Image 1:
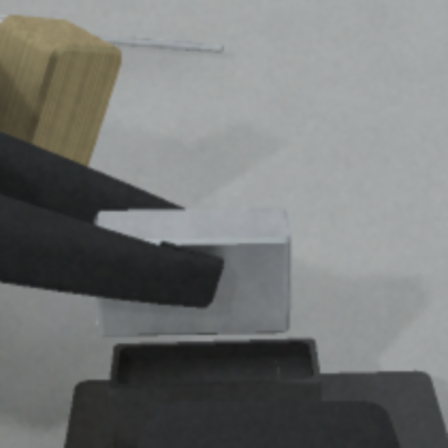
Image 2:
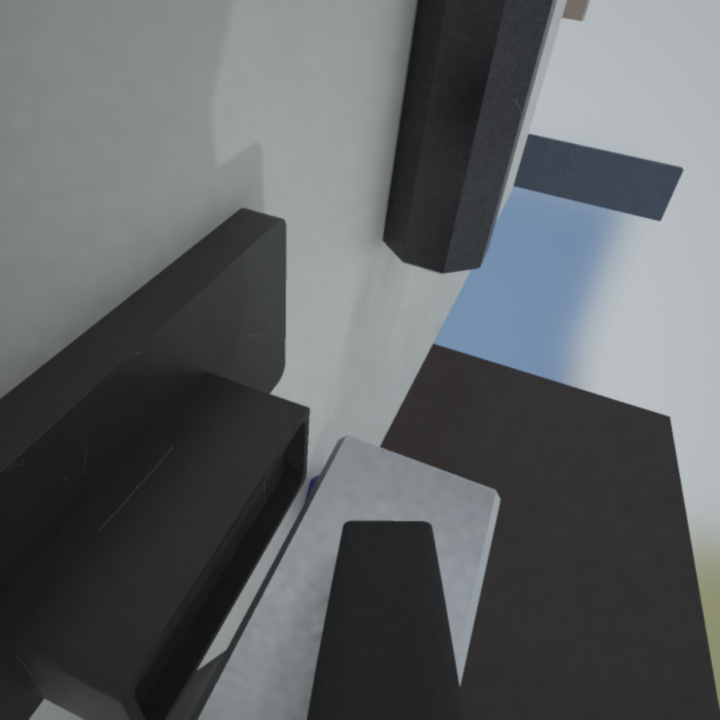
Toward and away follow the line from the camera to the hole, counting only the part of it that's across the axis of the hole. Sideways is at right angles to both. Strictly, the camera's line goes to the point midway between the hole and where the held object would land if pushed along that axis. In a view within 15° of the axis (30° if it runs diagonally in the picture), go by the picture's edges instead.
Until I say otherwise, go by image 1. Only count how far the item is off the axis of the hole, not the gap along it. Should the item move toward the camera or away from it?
toward

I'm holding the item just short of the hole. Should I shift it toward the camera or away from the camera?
I should shift it toward the camera.

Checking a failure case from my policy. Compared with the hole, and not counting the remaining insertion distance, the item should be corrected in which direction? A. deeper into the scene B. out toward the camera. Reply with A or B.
B

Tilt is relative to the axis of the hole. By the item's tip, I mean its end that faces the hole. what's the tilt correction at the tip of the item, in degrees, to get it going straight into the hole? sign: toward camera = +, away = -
+2°

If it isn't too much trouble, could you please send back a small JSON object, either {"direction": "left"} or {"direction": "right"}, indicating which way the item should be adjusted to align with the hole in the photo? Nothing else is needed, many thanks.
{"direction": "right"}

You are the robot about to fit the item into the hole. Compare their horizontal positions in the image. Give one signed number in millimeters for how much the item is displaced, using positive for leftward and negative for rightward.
+4.2 mm

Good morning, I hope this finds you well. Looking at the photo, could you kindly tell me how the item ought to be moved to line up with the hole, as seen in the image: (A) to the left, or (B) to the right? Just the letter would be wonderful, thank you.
B
